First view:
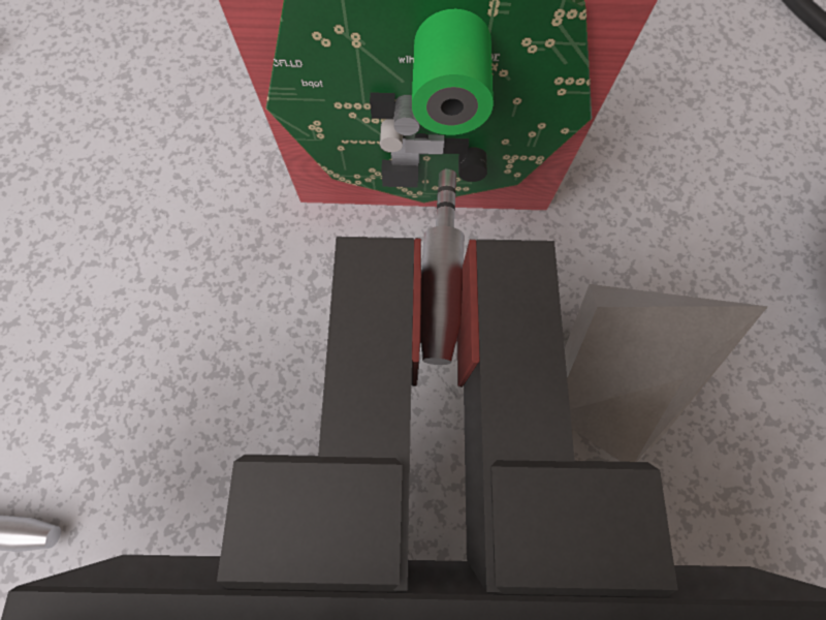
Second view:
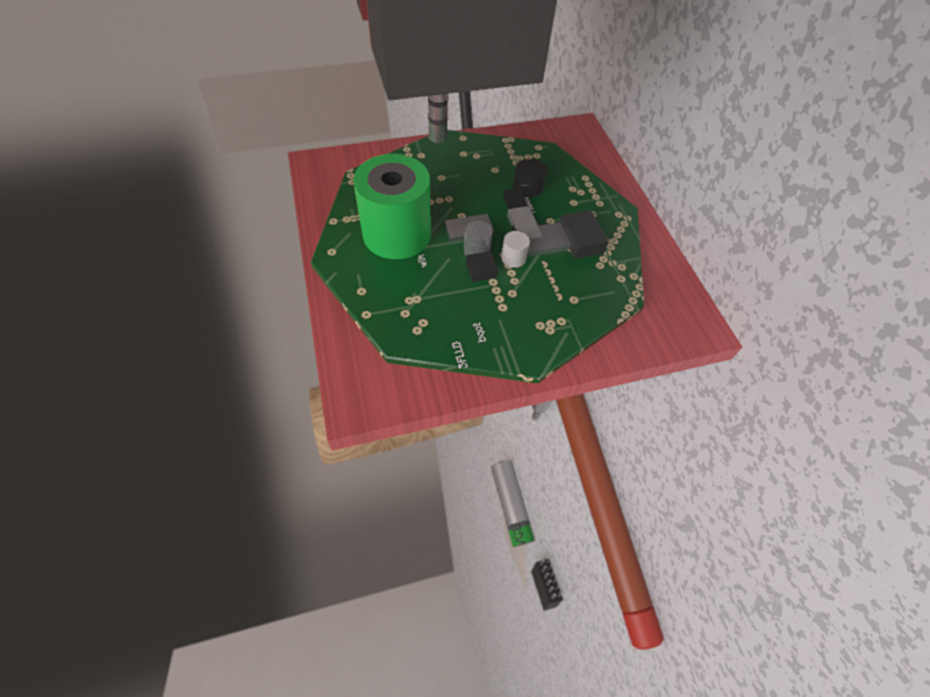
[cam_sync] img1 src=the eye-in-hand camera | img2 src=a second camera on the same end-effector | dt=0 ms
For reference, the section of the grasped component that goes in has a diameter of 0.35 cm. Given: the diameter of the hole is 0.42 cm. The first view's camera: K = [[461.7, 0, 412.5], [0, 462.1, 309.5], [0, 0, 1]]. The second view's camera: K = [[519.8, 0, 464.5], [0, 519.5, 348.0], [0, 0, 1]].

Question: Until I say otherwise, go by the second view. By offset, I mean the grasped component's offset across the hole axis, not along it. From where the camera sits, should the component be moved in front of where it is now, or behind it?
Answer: in front
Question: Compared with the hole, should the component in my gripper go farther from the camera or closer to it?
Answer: It should go closer to the camera.
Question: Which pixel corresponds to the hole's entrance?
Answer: (391, 178)
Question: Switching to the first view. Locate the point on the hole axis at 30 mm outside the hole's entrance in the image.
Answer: (451, 255)
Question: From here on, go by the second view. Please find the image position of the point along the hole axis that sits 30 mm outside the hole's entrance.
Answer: (376, 12)
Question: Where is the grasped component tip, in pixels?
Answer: (437, 138)
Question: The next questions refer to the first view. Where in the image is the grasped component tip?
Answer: (447, 172)
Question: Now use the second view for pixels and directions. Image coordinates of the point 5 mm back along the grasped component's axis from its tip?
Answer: (438, 115)
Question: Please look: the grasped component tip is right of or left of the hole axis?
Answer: right
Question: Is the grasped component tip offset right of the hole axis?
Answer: yes
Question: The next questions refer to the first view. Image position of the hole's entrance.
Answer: (452, 107)
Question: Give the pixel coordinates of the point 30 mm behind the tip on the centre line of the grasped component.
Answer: (439, 317)
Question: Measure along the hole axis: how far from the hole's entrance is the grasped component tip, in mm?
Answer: 7.5 mm
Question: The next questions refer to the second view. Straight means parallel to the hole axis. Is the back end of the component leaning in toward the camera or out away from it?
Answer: toward
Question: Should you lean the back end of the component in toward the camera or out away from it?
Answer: away
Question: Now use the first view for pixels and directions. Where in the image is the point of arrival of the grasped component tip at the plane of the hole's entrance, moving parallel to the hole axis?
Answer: (448, 141)
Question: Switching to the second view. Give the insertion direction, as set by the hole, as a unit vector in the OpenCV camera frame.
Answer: [-0.04, 0.53, 0.85]
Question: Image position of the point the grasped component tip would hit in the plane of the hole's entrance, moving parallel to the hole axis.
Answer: (437, 171)
